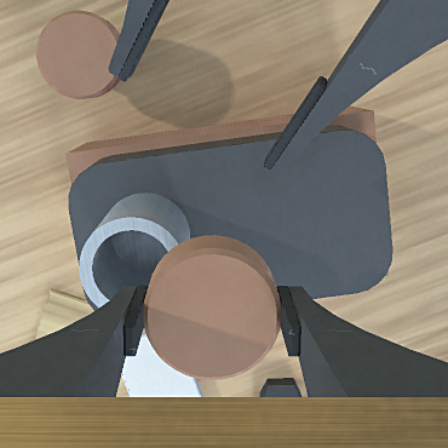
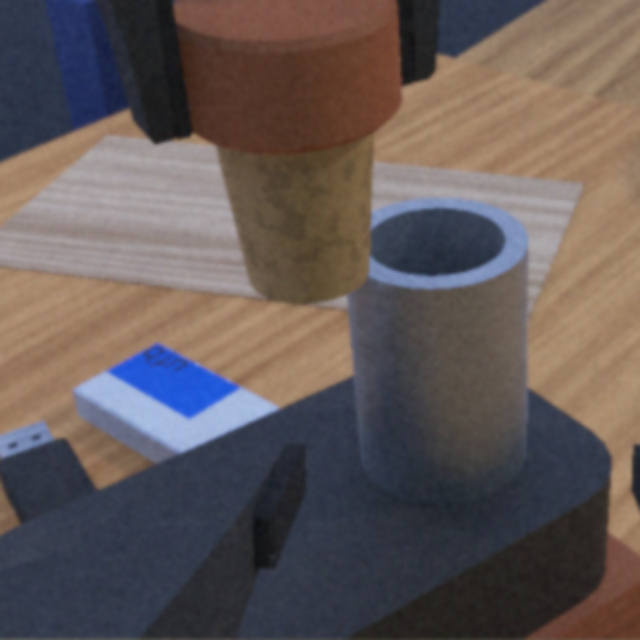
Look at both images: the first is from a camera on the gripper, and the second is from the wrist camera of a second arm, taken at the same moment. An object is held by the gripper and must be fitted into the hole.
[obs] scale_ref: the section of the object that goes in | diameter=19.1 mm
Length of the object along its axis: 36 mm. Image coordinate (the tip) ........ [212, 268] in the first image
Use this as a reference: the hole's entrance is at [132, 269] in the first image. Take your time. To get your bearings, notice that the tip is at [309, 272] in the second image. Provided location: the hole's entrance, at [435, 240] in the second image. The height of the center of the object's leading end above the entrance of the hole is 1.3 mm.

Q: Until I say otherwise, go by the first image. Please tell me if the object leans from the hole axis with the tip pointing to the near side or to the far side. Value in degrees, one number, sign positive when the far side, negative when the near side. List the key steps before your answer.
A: If it were straight, the object would be seen about 15° from end-on
It's seen about 15° from end-on
Its rear end leans 15 - 15 = 0°
So: 0
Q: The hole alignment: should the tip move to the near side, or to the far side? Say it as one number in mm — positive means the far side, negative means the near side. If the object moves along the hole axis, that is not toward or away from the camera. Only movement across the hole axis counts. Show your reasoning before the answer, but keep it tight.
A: The first image: tip at [212, 268], hole at [132, 269]
The second image: tip at [309, 272], hole at [435, 240]
Let g be the gap along the axis, d the offset away from the first image's camera, and s the offset to the right in the first image
s ≈ 18.8 mm
In the first image it looks -7.6 mm out along the axis: 0.28 g + 0.94 d - 0.18 s = -7.6
In the second image it looks -3.6 mm out along the axis: 0.87 g + 0.46 d - 0.14 s = -3.6
Solving: g = 1.5 mm, d = -4.9 mm
So: 4.9
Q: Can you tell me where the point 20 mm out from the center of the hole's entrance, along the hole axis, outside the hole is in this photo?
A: [122, 293]
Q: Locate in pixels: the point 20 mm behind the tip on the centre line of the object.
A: [212, 292]
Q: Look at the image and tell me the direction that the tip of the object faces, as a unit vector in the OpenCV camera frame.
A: [-0.01, -0.22, 0.97]
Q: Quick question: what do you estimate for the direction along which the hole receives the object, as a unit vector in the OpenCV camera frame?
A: [-0.01, -0.22, 0.97]
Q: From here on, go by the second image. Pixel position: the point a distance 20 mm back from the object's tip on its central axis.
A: [294, 131]
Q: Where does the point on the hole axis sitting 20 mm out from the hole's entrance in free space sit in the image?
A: [430, 105]
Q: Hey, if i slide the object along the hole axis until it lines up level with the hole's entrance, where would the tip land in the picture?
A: [310, 281]
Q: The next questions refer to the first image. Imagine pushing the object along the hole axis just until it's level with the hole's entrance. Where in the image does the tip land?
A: [212, 266]
